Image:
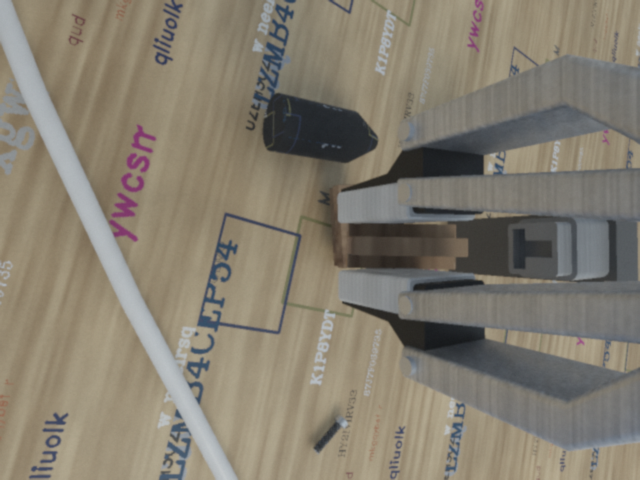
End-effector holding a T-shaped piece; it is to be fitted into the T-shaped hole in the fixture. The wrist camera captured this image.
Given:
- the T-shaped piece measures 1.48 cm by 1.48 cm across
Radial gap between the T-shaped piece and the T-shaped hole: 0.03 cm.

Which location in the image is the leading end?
[459, 247]
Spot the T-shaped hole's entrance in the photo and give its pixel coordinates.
[531, 249]
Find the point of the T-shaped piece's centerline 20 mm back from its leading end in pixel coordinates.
[397, 246]
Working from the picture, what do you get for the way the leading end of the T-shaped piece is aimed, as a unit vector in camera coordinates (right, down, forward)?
[1.00, 0.02, 0.04]
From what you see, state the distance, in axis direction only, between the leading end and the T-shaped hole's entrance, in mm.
39.8
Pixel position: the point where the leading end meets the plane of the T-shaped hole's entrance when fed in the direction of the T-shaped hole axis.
[534, 244]
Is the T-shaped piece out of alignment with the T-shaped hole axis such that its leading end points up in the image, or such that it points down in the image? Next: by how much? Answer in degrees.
3 deg down
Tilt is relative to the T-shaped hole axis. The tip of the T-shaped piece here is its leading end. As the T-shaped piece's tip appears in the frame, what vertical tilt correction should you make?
Tip tilted up
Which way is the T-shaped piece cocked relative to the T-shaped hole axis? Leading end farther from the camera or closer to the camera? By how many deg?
28 deg closer
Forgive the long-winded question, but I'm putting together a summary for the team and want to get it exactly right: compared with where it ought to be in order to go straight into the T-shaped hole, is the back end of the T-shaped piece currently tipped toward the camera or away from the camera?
Away
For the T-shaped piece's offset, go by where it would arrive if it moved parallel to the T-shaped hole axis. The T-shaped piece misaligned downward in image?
No
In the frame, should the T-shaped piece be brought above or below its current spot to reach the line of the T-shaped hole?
Below
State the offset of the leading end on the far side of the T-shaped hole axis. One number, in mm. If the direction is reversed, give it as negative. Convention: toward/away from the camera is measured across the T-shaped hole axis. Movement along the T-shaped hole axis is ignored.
-1.1
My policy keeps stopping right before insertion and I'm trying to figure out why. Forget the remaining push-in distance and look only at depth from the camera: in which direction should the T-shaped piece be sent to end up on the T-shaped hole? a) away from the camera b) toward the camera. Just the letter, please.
a
